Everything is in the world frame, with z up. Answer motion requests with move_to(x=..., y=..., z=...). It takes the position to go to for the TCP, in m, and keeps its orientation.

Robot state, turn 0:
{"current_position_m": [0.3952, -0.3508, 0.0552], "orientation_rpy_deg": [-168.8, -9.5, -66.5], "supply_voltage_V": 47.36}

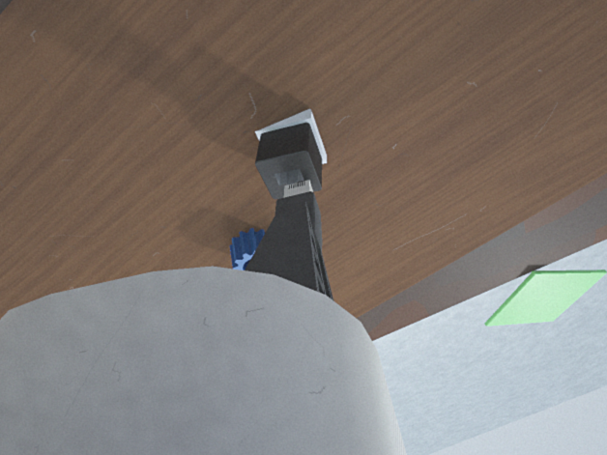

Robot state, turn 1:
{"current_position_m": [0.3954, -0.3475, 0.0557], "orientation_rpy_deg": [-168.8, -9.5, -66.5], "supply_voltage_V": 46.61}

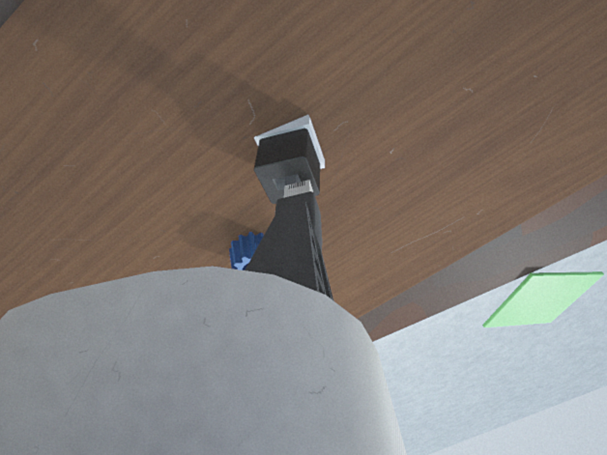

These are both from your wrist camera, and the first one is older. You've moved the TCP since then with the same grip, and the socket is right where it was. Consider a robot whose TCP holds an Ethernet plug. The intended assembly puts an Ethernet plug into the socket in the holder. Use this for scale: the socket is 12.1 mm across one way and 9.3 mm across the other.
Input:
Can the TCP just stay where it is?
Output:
move_to(x=0.3954, y=-0.3475, z=0.0557)
